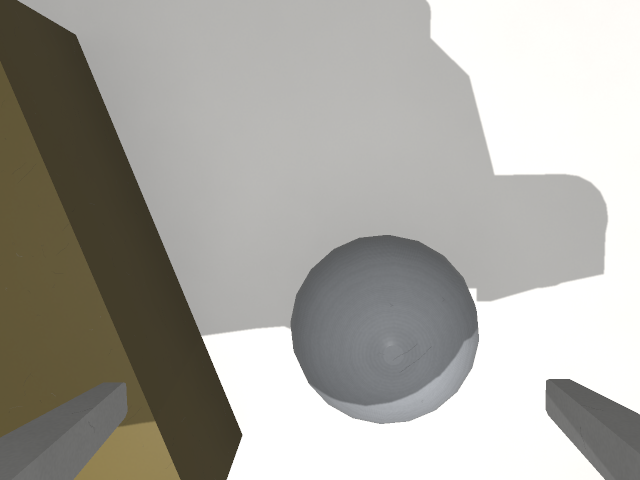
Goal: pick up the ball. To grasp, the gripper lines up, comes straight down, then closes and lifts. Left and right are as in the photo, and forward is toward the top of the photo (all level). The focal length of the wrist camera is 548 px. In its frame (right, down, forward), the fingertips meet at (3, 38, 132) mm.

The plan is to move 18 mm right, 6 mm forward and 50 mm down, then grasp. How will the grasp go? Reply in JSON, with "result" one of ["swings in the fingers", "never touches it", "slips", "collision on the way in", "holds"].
{"result": "holds"}

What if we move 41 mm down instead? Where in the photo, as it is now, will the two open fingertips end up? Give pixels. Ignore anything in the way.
(174, 347) and (494, 344)
